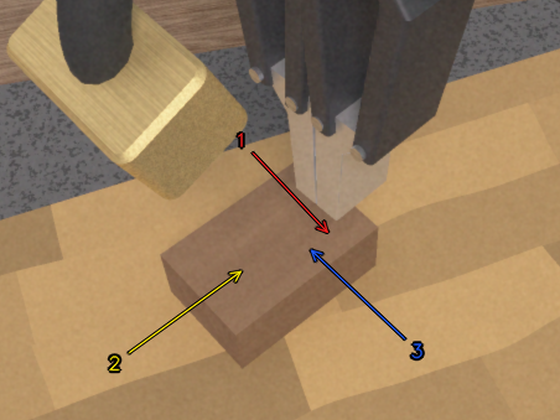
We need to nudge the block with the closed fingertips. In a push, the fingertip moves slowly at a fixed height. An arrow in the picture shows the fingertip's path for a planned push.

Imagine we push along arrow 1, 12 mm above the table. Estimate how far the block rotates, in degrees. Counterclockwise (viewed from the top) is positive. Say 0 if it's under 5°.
-42
